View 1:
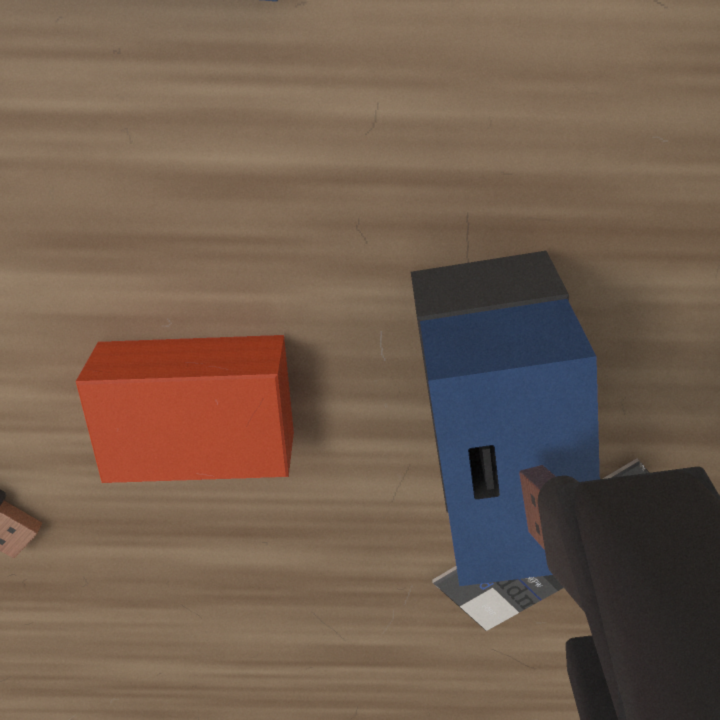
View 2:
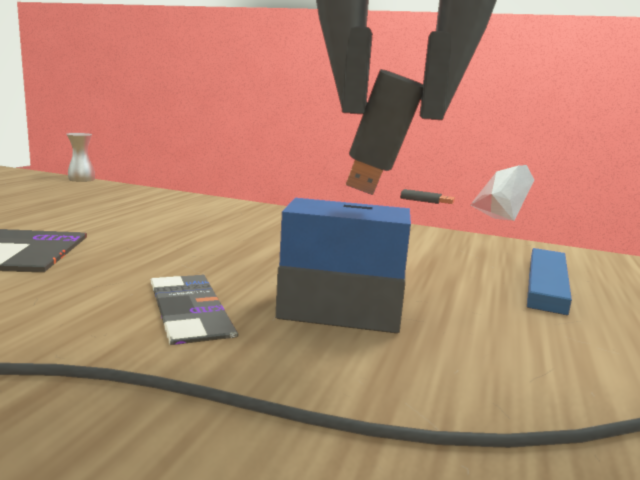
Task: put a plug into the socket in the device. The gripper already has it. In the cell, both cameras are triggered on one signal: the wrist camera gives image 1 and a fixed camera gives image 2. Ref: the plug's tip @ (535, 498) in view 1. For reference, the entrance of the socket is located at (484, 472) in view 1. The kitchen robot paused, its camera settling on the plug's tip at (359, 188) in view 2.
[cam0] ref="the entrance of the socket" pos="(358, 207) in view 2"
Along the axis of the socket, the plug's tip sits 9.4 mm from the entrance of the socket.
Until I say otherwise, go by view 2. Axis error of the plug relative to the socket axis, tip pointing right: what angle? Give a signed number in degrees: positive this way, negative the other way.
-15

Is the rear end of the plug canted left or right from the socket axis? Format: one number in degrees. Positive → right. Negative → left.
+15

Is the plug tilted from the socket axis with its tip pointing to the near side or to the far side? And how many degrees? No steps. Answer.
14 deg to the far side

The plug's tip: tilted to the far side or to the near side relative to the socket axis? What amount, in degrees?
14 deg to the far side

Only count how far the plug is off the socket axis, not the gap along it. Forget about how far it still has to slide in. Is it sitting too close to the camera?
Yes

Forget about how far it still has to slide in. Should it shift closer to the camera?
No
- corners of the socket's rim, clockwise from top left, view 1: (467, 448), (494, 444), (500, 496), (474, 499)
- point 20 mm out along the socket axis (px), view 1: (500, 548)
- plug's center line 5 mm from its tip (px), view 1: (546, 509)
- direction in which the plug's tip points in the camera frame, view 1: [-0.17, -0.21, 0.96]
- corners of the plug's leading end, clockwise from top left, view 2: (346, 181), (374, 191), (373, 195), (345, 185)
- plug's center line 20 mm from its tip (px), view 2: (377, 143)
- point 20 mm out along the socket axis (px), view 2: (362, 159)
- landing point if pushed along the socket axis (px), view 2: (357, 211)
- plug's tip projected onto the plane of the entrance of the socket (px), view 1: (525, 465)

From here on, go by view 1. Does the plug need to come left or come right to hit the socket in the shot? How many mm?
Left, 7.8 mm

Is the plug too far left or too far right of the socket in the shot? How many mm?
Right, 7.8 mm

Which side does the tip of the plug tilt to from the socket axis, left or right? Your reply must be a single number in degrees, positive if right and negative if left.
-14
